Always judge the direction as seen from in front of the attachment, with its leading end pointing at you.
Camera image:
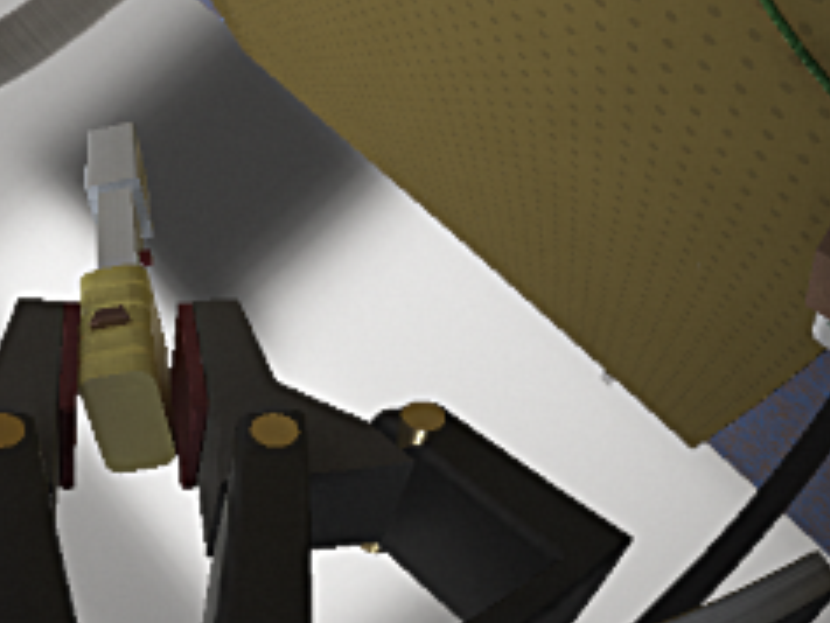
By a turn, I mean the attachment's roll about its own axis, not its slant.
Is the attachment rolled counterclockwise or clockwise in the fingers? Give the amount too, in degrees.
Clockwise, 15 degrees
